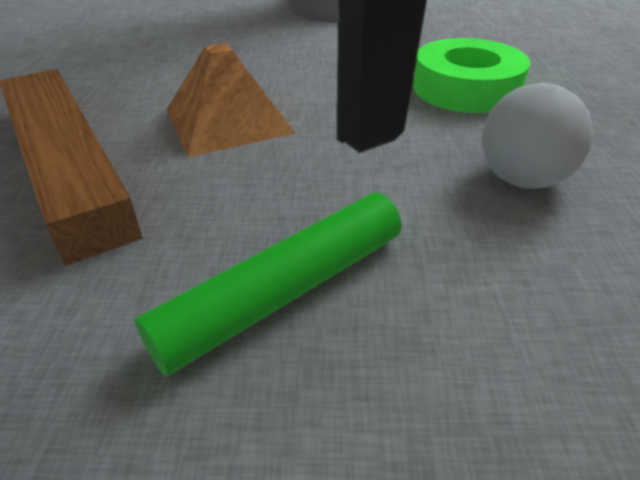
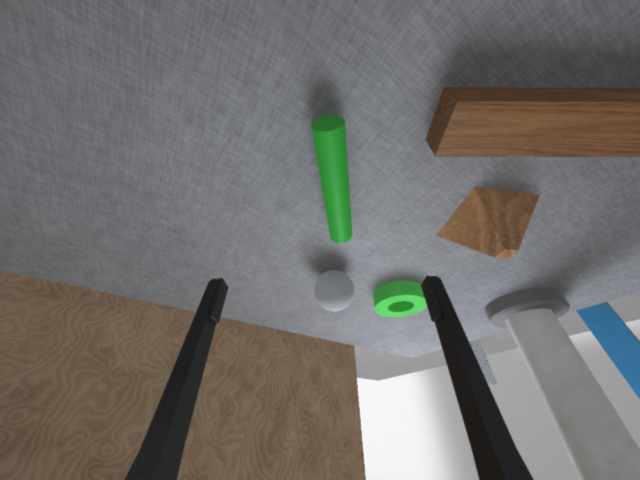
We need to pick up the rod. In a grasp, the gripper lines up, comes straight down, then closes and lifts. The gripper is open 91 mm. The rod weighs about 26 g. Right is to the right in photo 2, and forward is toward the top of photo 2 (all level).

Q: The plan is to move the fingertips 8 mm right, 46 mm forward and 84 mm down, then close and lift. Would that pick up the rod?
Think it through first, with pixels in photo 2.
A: Open fingertips: [254, 103] and [423, 99]
Their height above the table: 7 mm
Way in: clear.
Between the pads: nothing. They close 5 mm to the side of it.
Answer: No

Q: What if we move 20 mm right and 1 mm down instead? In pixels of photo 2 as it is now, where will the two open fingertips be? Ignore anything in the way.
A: [269, 280] and [466, 278]

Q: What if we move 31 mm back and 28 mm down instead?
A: [251, 268] and [394, 266]

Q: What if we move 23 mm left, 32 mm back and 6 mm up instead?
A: [198, 321] and [364, 320]

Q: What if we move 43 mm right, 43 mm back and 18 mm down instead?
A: [319, 291] and [461, 289]

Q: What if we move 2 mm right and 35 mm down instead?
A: [244, 227] and [408, 225]

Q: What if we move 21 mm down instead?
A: [236, 246] and [411, 244]

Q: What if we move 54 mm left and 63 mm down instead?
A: [165, 194] and [309, 192]

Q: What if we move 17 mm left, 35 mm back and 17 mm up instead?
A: [206, 343] and [378, 341]
